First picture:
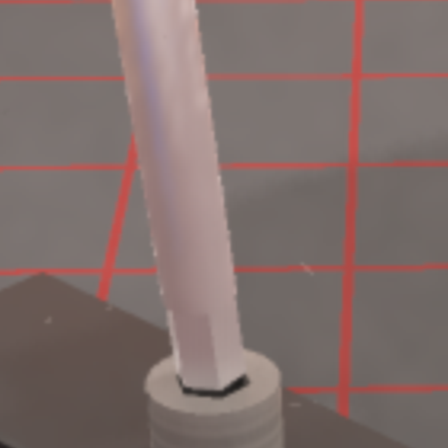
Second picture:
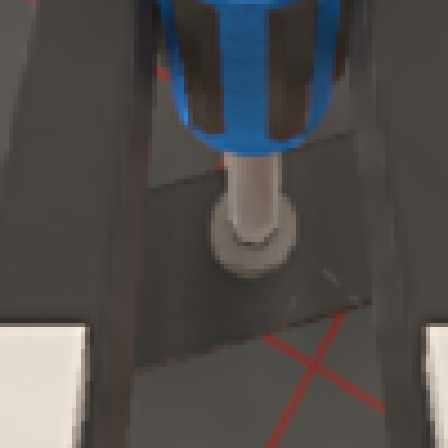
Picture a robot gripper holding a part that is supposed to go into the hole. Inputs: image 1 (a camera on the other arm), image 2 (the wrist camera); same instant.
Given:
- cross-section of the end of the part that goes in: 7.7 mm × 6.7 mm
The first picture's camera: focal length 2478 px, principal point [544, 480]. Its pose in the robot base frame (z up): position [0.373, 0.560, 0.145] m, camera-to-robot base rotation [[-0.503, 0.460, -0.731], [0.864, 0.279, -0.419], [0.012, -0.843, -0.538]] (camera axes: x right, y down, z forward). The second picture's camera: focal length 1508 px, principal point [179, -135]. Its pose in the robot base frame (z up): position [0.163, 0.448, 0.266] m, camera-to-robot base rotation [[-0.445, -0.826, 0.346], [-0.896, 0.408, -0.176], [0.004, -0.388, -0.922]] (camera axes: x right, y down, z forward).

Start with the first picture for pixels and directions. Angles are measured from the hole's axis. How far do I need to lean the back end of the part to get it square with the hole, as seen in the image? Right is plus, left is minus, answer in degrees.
4.0°
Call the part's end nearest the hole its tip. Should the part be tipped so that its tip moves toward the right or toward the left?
Its tip should move toward the left.
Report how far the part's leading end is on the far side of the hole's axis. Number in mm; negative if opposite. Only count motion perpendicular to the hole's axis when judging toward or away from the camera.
-0.1
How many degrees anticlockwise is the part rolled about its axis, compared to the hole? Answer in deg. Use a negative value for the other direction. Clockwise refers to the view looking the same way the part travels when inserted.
+0.9
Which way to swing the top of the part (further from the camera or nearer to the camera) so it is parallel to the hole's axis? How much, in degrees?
5.1° further
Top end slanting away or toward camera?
toward
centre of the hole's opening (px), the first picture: [213, 379]
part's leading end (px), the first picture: [211, 373]
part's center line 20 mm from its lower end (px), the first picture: [186, 211]
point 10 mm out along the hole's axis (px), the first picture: [207, 296]
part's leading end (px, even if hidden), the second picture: [254, 223]
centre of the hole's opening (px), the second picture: [254, 225]
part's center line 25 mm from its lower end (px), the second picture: [253, 178]
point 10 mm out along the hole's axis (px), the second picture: [257, 214]
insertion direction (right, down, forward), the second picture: [0.00, 0.39, 0.92]
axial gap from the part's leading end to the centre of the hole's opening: 0.8 mm
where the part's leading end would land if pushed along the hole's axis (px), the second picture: [253, 224]
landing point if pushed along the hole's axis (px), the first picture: [212, 380]
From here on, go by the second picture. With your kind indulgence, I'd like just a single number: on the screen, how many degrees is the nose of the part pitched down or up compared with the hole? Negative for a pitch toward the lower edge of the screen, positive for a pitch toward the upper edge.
-5.7°
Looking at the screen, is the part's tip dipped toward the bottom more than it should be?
Yes
